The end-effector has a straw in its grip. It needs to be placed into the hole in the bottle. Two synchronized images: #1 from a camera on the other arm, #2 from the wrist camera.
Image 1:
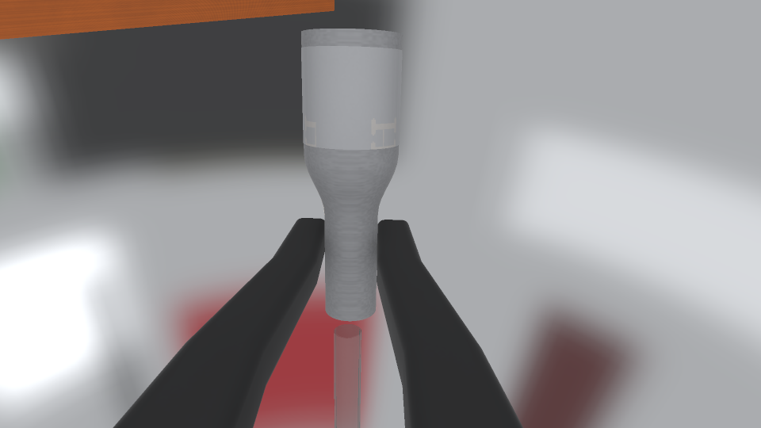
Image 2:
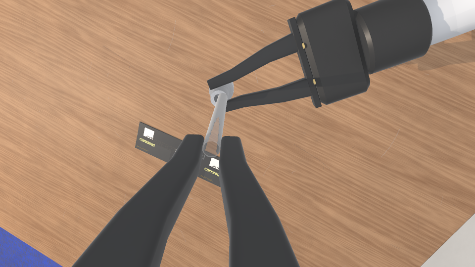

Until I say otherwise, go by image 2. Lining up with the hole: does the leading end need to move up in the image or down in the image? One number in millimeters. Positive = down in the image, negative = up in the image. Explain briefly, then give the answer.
Leading end at (222, 97), hole at (218, 98)
Gap along the axis ≈ 5.4 mm
Pushed straight in, it lands at (222, 96)
Its miss has a component of 2.3 px up in the image
Scale that way ≈ 1.07 px/mm
Offset = 2.3 / 1.07 = 2.1 mm
=> 2.1
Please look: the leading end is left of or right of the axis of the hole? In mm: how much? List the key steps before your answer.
Leading end at (222, 97), hole at (218, 98)
Gap along the axis ≈ 5.4 mm
Pushed straight in, it lands at (222, 96)
Its miss has a component of 4.1 px right
Scale that way ≈ 1.08 px/mm
Offset = 4.1 / 1.08 = 3.8 mm
=> Right, 3.8 mm
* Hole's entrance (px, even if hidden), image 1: (350, 308)
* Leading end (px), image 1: (347, 330)
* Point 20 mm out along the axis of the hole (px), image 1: (350, 364)
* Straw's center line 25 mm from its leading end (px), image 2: (221, 102)
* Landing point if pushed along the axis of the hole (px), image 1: (347, 315)
